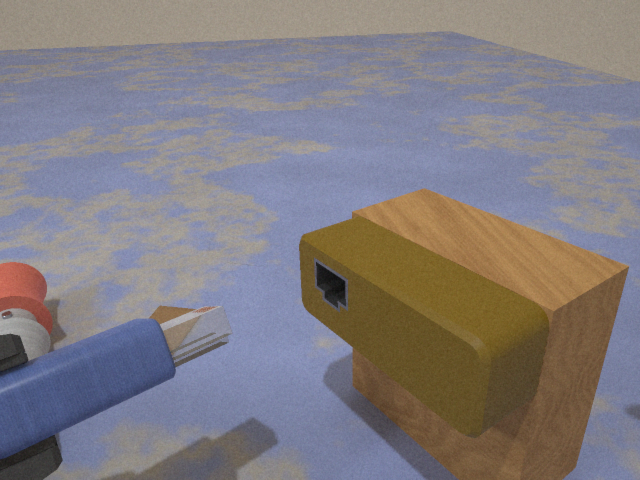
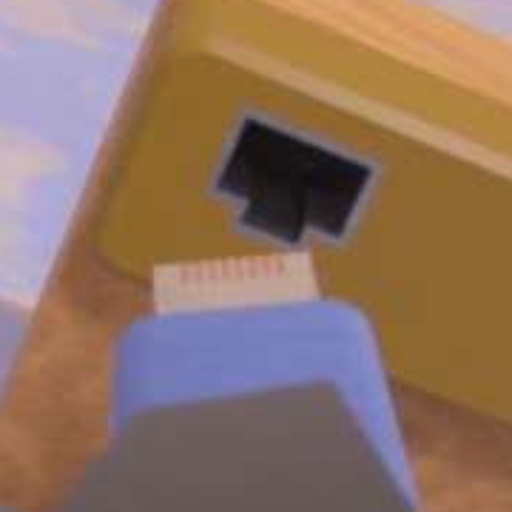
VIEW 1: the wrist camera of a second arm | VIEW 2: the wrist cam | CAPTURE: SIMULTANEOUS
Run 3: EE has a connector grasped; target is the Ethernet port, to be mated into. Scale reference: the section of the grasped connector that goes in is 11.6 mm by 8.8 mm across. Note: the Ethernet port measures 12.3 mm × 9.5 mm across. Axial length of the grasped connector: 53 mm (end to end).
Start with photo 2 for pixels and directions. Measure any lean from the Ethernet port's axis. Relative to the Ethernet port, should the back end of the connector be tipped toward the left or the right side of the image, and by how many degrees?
Toward the left side, 4.3 degrees
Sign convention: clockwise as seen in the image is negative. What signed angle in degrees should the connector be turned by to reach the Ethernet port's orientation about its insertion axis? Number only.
-27.2
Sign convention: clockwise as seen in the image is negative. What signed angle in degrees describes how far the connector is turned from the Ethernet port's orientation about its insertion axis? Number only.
27.2
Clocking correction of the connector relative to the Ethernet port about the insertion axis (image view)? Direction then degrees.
CW 27.2 deg
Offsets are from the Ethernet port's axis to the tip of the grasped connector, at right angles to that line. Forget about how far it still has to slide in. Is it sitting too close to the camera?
Yes
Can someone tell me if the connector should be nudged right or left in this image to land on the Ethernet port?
It should be nudged right.
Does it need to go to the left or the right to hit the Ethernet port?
right
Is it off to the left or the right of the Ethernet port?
left
